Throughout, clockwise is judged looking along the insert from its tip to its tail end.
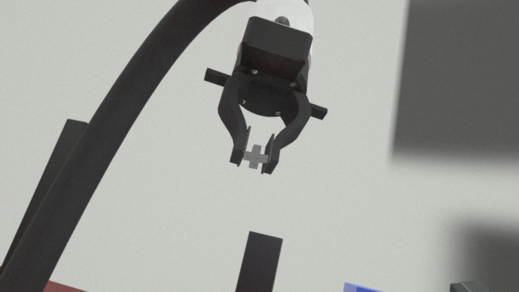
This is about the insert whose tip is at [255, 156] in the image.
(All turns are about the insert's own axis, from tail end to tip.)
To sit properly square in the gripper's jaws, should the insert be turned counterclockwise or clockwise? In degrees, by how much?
Clockwise, 6 degrees
